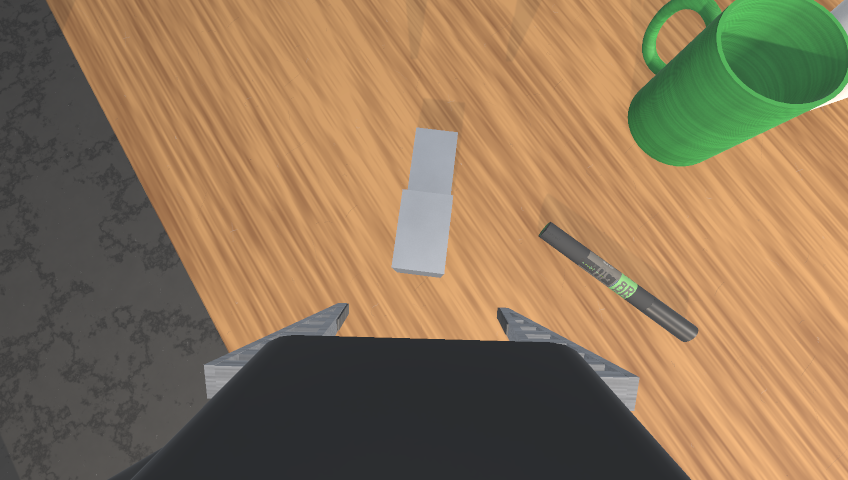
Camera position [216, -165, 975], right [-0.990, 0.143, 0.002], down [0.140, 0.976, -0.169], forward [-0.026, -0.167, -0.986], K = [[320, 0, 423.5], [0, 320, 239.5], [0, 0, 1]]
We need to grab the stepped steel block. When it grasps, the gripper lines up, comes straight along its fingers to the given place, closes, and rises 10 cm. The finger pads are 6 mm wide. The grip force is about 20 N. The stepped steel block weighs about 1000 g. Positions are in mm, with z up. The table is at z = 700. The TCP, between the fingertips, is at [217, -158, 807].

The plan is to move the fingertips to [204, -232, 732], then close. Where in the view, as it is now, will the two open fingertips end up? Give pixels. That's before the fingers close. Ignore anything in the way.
[378, 205] and [475, 208]

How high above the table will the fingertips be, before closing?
32 mm

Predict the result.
It's held firmly, and lifts cleanly.
